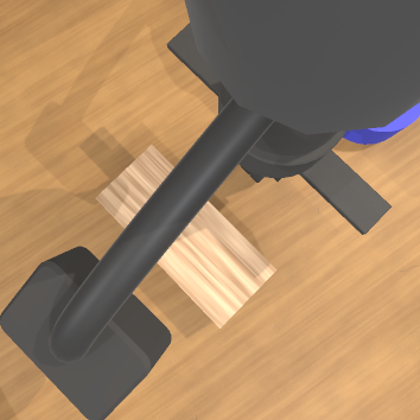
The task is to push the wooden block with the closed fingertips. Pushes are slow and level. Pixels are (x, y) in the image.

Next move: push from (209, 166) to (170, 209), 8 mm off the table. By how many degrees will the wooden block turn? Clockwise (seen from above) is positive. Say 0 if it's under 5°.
-21
